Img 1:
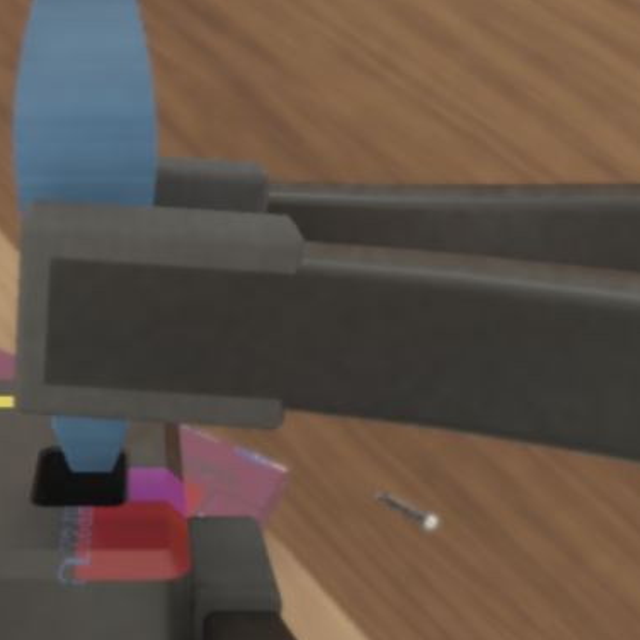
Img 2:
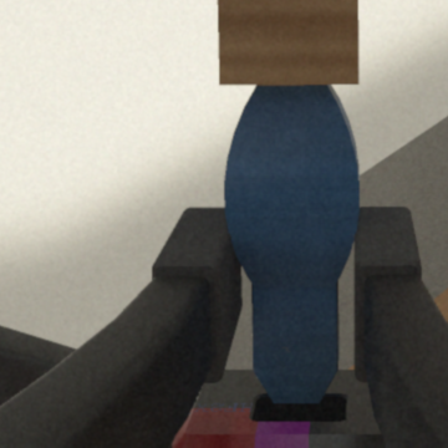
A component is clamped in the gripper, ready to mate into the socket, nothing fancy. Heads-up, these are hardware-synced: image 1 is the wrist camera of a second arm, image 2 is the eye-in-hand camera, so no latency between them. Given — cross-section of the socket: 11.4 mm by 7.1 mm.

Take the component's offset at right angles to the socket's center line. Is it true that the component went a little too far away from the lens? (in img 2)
No
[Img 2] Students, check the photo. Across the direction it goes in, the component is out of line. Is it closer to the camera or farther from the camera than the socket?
Closer
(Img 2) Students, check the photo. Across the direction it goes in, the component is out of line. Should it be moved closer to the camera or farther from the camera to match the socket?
Farther
